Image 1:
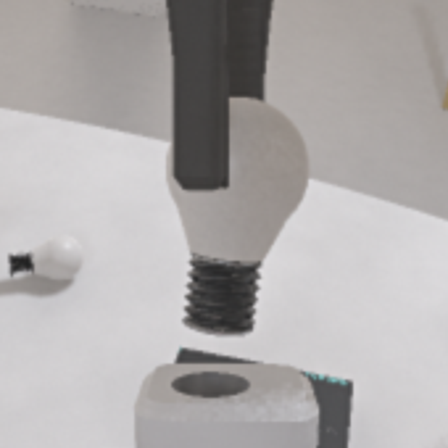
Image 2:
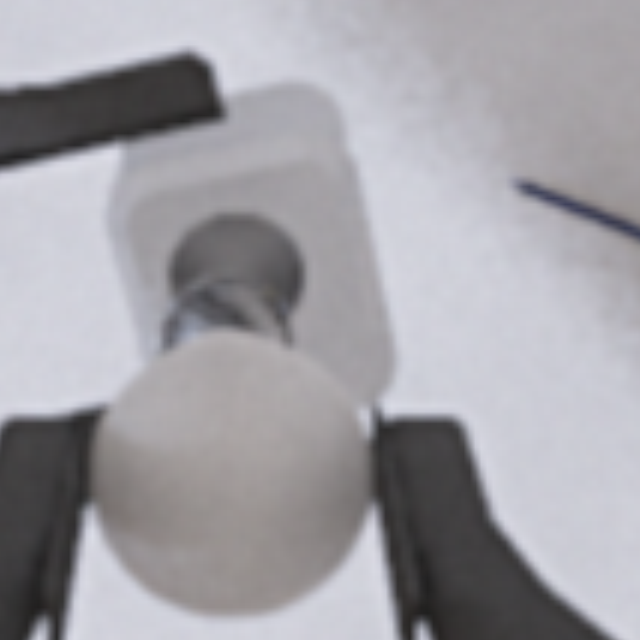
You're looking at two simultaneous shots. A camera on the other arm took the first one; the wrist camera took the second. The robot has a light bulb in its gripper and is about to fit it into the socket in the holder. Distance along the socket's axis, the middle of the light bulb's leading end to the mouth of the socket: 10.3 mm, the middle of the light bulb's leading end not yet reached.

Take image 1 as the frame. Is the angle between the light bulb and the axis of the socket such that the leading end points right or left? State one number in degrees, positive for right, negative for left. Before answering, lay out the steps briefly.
Leading end at (217, 326)
30 mm back along its center line: (241, 141)
If it were straight, that would be at (218, 139)
The difference has a component of 22.4 px right
At about 6.53 px/mm, that's 22.4 / 6.53 = 3.4 mm
Its tail end leans asin(3.4 / 30) = 7° that way, so its leading end points left
Final answer: -7
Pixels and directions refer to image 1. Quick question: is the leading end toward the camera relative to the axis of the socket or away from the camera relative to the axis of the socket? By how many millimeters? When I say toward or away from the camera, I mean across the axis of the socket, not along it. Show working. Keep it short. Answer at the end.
Image 1: leading end at (217, 326), socket at (210, 384)
Image 2: leading end at (225, 328), socket at (236, 277)
Let g be the gap along the axis, d the offset away from image 1's camera, and s the offset to the right in image 1
s ≈ 1.2 mm
In image 1 it looks 9.3 mm out along the axis: 0.95 g + 0.32 d = 9.3
In image 2 it looks -1.1 mm across the axis (right is positive): 0.97 d + 0.23 s = -1.1
Solving: g = 10.3 mm, d = -1.4 mm
Final answer: toward, 1.4 mm
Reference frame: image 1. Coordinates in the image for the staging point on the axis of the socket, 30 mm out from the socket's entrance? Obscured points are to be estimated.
(211, 204)
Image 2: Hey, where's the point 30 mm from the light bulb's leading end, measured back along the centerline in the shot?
(232, 508)
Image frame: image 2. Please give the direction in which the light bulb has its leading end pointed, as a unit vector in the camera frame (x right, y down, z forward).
[0.00, -0.47, 0.88]
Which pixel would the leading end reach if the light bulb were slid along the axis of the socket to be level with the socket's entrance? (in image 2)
(226, 291)
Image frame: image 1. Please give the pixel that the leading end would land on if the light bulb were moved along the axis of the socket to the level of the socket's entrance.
(217, 386)
